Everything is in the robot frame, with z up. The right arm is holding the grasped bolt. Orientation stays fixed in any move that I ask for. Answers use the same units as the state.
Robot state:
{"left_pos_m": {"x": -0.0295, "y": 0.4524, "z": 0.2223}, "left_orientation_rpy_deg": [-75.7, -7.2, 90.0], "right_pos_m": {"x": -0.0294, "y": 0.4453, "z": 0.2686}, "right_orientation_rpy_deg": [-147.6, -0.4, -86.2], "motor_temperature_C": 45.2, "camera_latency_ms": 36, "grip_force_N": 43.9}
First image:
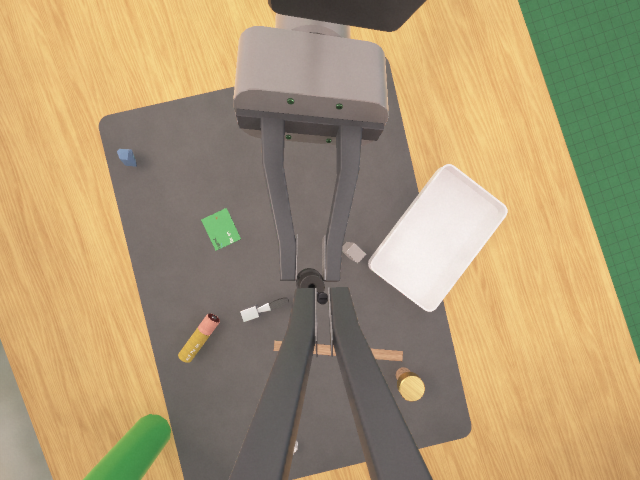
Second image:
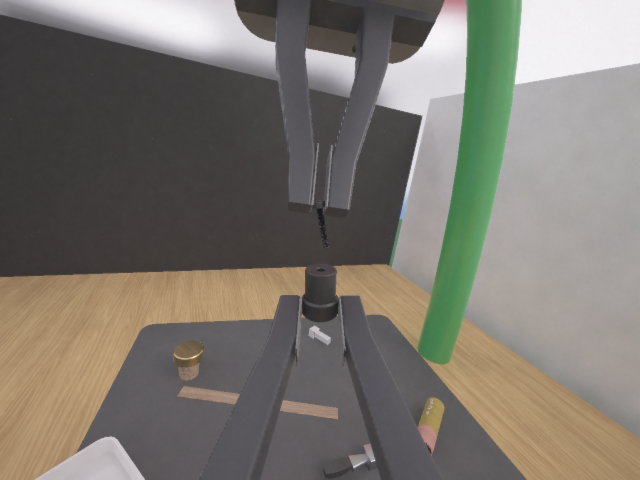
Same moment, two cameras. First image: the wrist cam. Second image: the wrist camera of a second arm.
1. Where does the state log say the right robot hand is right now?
{"x": -0.0294, "y": 0.4453, "z": 0.2686}
